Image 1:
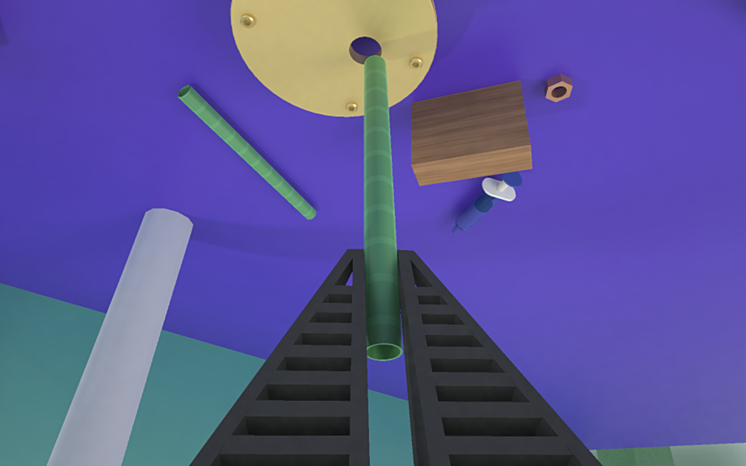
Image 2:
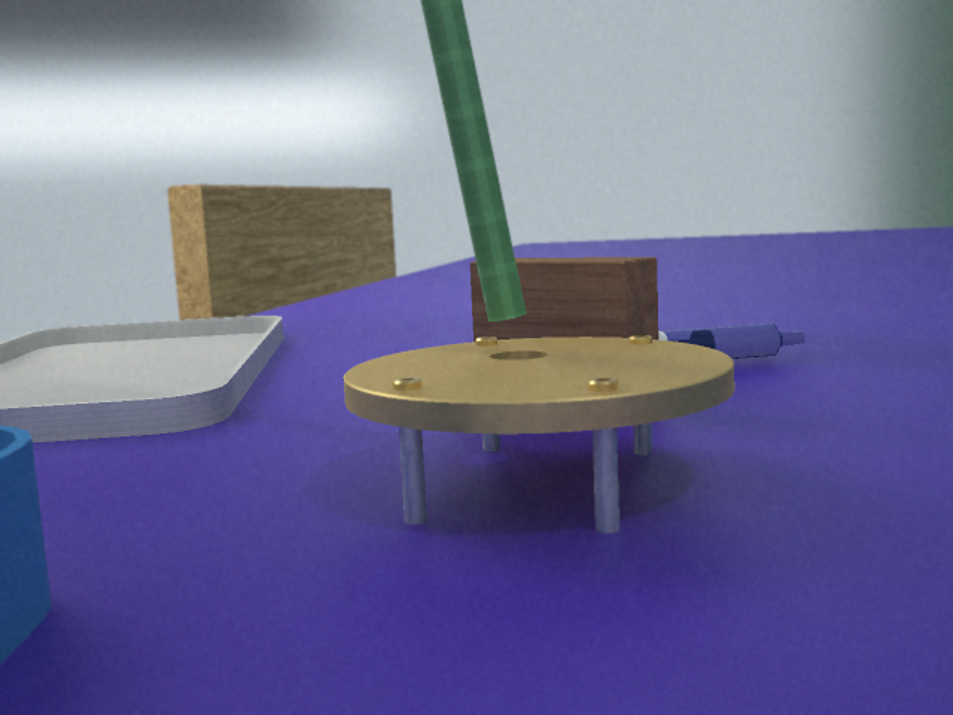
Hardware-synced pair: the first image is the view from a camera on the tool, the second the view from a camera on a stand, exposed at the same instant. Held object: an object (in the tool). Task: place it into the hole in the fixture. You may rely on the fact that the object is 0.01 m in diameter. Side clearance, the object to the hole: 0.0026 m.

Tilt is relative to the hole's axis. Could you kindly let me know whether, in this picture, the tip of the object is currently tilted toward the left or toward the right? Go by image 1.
The tip is tilted toward the left.
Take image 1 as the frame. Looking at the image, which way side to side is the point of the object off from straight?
Left
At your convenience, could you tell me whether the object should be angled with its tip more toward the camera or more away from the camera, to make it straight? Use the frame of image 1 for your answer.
Toward
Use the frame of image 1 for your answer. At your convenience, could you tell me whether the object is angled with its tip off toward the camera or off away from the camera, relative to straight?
Away
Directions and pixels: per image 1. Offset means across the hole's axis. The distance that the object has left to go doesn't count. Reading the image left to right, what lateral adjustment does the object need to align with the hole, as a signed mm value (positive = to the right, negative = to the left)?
-5.1 mm
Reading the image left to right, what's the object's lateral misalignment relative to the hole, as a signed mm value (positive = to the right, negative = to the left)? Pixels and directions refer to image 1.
+5.1 mm
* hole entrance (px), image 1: (365, 51)
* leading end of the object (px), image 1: (375, 65)
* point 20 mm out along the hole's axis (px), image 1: (362, 80)
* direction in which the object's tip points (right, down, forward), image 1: [-0.01, -0.76, 0.65]
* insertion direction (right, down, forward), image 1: [0.06, -0.85, 0.53]
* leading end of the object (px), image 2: (507, 317)
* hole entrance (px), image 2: (518, 355)
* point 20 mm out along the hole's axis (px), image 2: (515, 277)
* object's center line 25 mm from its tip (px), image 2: (487, 221)
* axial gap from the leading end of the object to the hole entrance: 9.5 mm
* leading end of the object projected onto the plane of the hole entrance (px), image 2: (509, 353)
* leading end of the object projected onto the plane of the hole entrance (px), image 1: (376, 52)
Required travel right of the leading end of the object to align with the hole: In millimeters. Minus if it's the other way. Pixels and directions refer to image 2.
2.5
